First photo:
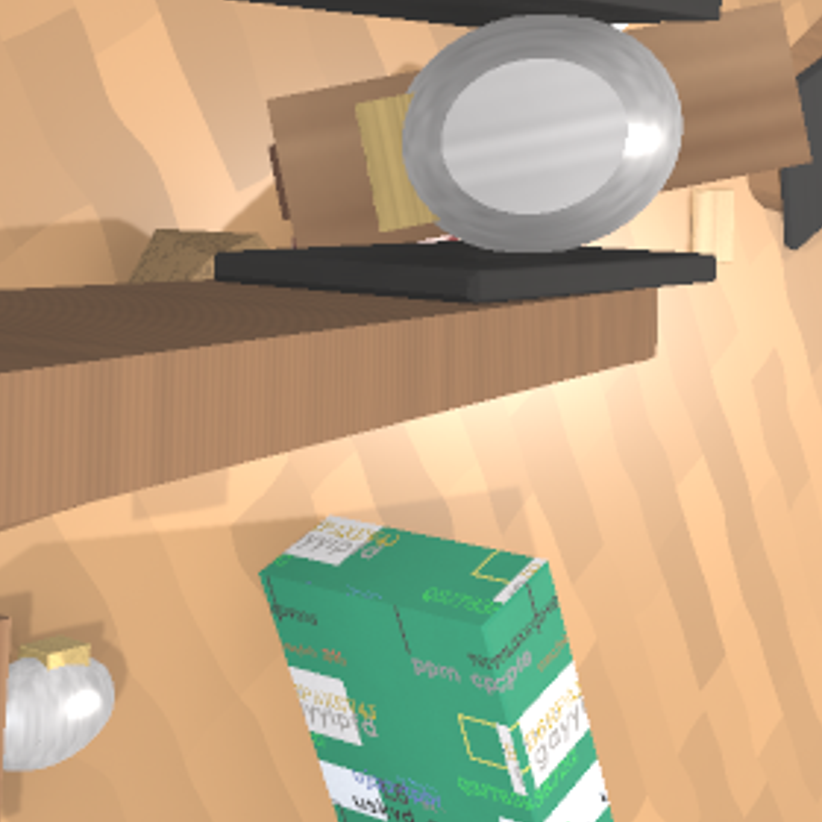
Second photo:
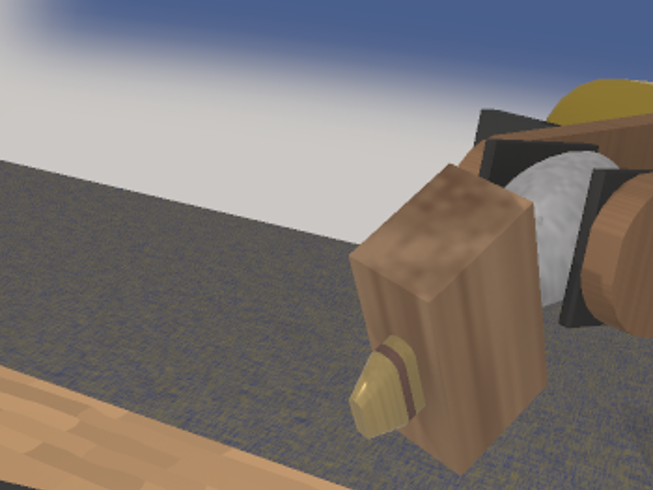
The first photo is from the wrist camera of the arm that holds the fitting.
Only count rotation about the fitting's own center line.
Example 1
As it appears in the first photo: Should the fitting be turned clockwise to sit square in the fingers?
Yes
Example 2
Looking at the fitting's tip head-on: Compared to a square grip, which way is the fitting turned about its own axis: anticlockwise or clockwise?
Clockwise
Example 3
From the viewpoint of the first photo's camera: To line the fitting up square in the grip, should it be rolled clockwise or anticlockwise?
Clockwise
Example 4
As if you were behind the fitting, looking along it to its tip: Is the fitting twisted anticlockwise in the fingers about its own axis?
Yes
